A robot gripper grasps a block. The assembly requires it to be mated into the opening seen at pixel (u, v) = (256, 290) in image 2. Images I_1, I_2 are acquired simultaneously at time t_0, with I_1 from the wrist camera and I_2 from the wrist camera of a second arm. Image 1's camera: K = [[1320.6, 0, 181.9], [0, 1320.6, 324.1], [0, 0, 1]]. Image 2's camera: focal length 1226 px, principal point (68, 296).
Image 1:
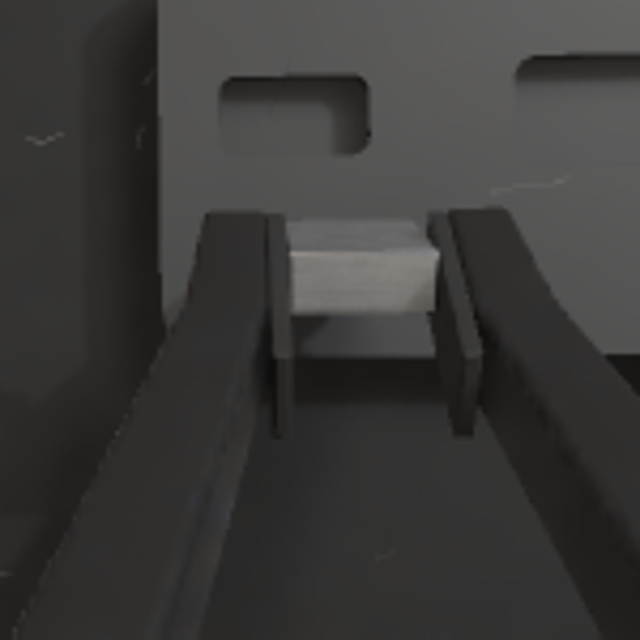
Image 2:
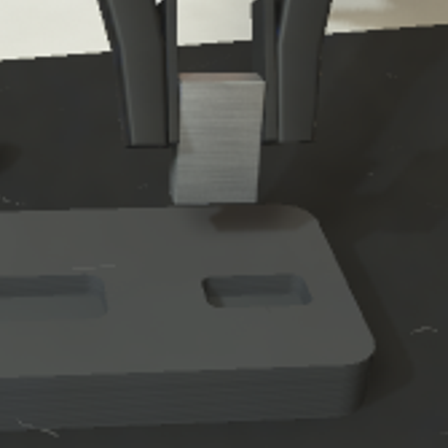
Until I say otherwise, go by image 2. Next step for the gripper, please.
Tilt the block's tail end 8 degrees towards the camera, pivoting on its bottom. Shift the block 11 mm right and 17 mm towards the camera. Then push it straight in.
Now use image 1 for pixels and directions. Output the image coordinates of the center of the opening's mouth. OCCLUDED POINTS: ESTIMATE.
(294, 115)
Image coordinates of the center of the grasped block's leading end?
(347, 246)
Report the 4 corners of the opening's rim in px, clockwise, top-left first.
(218, 76), (370, 74), (370, 154), (218, 156)
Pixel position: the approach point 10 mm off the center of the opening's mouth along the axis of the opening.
(296, 109)
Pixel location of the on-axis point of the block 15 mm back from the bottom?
(356, 265)
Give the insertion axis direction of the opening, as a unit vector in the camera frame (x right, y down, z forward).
[0.05, -0.07, 1.00]
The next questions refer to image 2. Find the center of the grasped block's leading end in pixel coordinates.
(212, 198)
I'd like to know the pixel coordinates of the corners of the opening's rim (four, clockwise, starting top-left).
(199, 276), (301, 273), (315, 304), (209, 308)
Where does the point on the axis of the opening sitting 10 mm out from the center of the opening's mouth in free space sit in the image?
(261, 249)
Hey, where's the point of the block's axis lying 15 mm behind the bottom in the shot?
(217, 130)
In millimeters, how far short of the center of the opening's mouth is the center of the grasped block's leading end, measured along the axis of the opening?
11 mm
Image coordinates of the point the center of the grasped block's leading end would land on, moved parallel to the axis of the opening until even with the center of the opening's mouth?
(208, 243)
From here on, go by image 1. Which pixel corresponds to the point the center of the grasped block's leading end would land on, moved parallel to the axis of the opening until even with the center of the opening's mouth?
(341, 245)
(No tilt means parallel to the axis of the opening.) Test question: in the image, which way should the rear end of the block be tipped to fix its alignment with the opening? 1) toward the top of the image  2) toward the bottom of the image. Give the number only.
1
